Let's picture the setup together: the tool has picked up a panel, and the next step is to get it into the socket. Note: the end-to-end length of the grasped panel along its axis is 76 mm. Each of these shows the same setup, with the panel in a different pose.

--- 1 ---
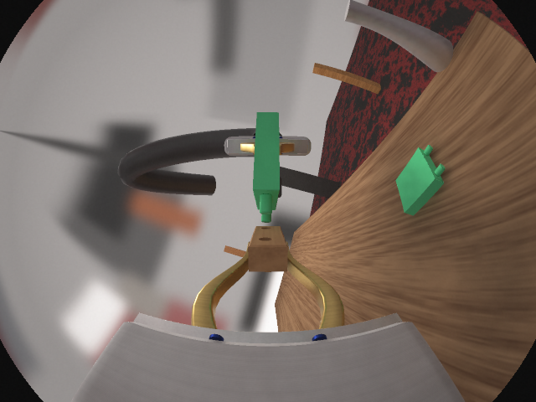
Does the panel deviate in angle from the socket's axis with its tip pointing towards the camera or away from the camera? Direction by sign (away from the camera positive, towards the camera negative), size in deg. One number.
-17

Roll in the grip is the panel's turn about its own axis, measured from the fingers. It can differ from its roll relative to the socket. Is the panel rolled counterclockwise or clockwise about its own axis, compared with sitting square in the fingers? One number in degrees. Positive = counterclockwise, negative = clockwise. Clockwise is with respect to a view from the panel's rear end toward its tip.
0

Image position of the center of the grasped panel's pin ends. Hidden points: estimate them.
[266, 218]

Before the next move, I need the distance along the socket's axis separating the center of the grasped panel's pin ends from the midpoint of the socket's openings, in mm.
9.8 mm

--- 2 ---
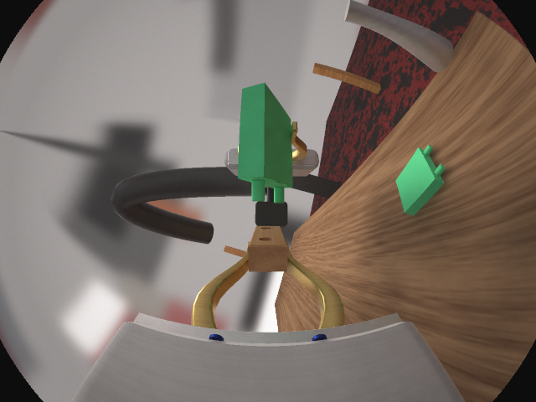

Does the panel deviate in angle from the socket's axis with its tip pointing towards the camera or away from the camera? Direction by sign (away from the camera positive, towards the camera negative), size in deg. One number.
-5

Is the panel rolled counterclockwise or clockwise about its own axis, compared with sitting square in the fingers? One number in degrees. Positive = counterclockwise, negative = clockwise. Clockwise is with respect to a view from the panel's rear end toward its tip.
-23

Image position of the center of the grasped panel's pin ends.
[270, 202]

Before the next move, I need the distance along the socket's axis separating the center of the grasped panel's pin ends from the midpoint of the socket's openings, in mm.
22.4 mm

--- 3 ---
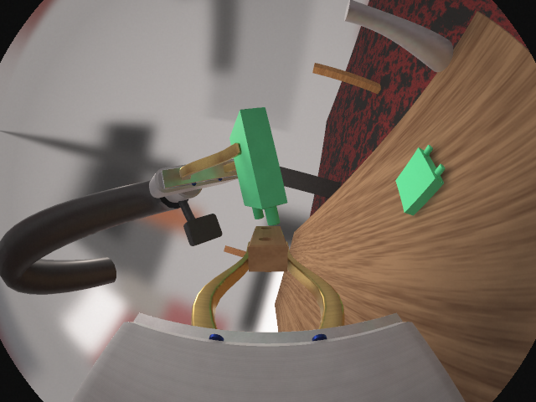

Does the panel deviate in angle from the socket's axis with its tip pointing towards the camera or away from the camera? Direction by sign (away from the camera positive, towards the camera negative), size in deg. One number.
3

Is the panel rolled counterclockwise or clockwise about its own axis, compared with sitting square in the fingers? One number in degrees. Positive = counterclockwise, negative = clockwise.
-27

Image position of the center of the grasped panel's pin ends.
[265, 220]

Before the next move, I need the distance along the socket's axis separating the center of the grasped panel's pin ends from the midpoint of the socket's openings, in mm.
7.7 mm

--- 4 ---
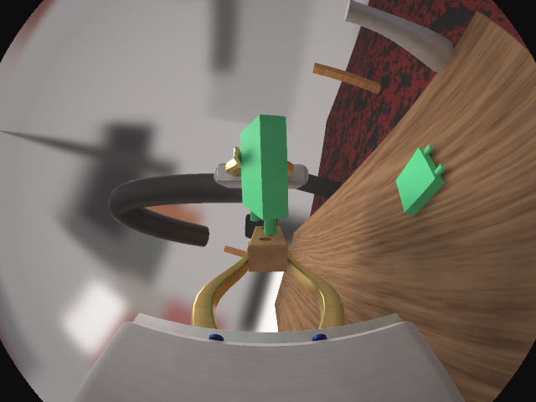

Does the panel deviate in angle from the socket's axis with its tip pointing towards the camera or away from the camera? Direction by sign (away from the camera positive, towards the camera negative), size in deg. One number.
7

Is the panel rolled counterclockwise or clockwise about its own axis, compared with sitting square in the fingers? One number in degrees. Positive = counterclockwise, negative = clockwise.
20

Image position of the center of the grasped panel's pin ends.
[262, 226]

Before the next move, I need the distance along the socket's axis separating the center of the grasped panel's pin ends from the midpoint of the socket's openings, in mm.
3.3 mm

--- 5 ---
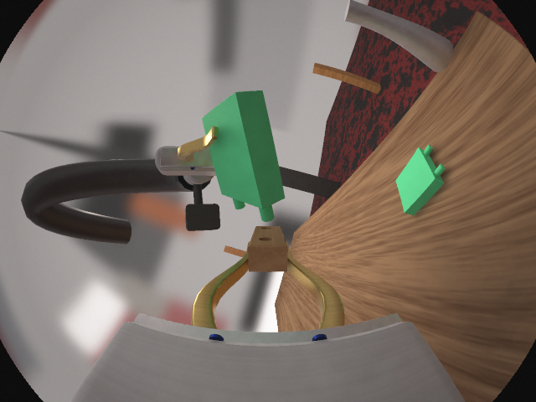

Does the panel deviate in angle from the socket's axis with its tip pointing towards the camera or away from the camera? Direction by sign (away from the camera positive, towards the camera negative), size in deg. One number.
18

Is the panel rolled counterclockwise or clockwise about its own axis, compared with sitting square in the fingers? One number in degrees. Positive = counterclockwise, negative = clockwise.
8

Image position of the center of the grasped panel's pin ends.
[252, 212]

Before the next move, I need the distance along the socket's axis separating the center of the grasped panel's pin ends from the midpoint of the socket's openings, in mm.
14.7 mm

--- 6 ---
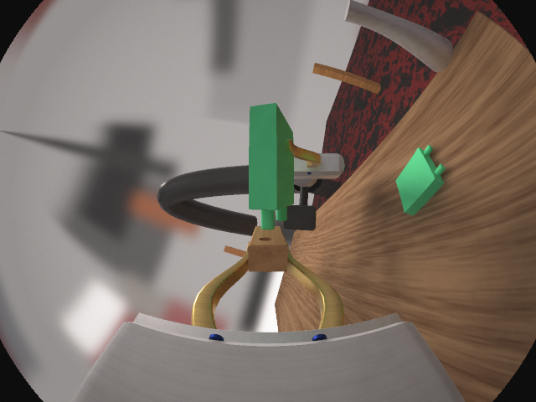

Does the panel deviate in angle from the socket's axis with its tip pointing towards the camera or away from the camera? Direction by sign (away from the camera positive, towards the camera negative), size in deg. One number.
0

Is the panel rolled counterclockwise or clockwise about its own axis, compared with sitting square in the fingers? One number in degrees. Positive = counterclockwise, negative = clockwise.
0

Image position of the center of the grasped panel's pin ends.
[275, 224]

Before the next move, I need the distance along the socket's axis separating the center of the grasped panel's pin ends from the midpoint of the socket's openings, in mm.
6.5 mm

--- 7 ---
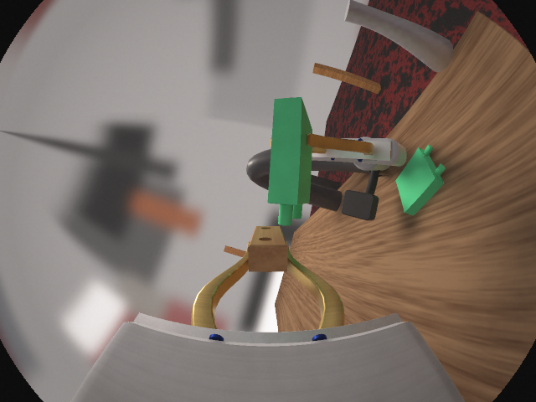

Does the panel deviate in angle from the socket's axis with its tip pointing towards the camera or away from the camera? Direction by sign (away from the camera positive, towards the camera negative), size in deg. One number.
0

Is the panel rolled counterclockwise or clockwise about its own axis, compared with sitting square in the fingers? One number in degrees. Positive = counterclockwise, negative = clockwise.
31

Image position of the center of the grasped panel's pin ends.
[291, 221]

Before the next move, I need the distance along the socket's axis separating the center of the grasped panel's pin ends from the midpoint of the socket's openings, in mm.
9.2 mm

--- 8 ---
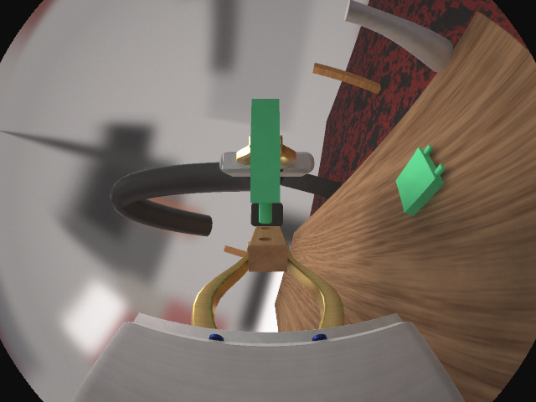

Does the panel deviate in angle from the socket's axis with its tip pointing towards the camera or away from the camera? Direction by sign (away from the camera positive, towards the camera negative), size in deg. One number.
0

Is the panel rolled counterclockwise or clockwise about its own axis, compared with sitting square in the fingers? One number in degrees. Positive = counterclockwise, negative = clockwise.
0

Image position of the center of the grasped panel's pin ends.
[265, 218]

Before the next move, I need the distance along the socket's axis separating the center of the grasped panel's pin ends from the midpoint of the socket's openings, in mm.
10.4 mm
